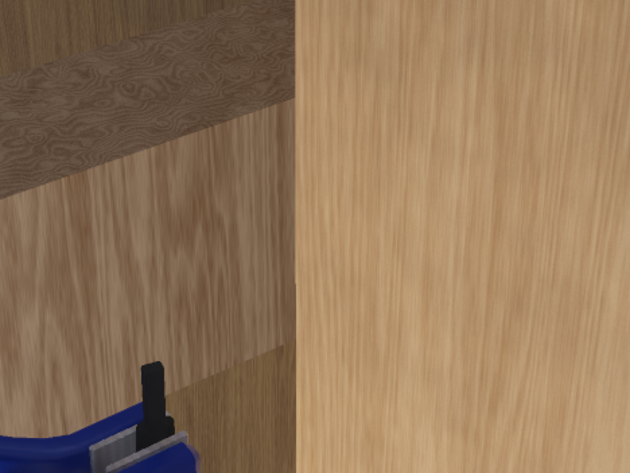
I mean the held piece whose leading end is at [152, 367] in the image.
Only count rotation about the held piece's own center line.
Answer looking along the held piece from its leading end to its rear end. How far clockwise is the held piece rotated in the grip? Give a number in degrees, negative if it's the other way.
+12
